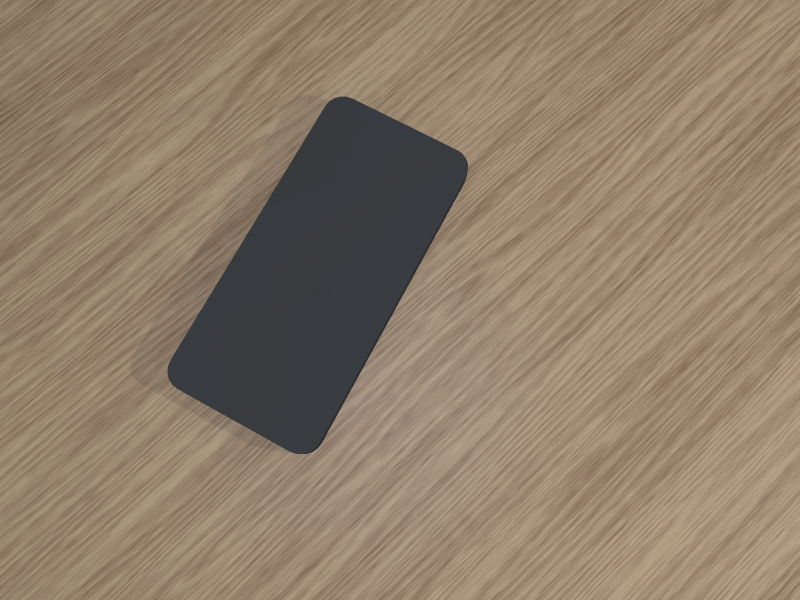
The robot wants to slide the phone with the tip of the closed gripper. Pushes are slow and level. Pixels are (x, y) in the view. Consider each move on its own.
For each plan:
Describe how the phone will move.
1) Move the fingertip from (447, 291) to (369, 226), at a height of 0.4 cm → It slides, and turns counterclockwise by about 25° (seen from above).
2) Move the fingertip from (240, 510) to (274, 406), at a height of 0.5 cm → It slides along with almost no turn.
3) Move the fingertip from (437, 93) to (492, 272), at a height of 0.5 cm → It slides, and turns clockwise by about 35° (seen from above).
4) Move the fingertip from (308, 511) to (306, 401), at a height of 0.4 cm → It slides along with almost no turn.
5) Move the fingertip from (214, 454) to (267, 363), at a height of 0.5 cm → It slides along with almost no turn.
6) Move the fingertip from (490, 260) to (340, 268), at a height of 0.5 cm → It slides along with almost no turn.
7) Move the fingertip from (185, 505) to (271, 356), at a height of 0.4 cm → It slides along with almost no turn.
